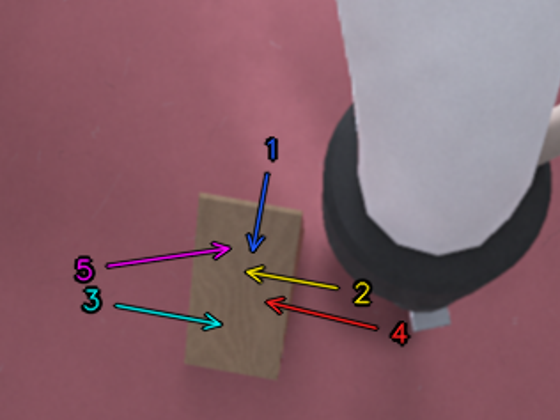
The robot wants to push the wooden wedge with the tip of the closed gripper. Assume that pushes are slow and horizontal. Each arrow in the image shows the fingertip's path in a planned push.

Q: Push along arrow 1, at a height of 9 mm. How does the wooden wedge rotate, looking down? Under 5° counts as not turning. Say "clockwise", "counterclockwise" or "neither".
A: neither

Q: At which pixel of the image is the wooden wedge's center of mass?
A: (246, 271)

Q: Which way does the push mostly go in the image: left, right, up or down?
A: down

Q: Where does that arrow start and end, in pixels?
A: From (267, 174) to (252, 250)
